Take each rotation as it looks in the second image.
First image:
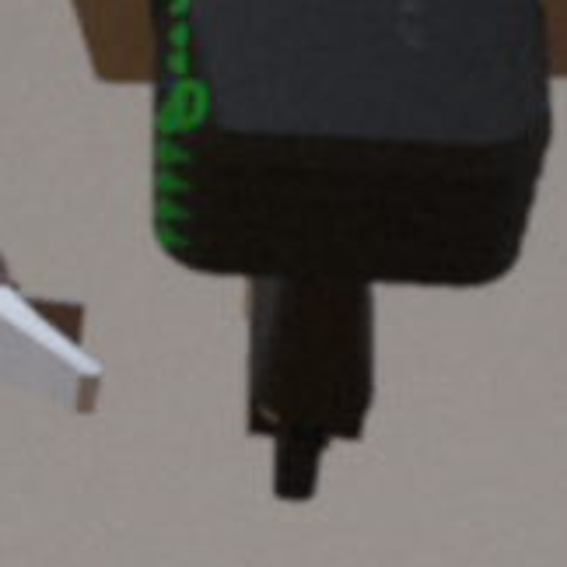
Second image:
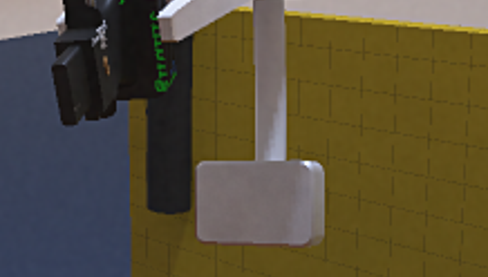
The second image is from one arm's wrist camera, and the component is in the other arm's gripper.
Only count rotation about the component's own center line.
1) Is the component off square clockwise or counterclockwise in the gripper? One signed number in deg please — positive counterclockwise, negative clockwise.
0
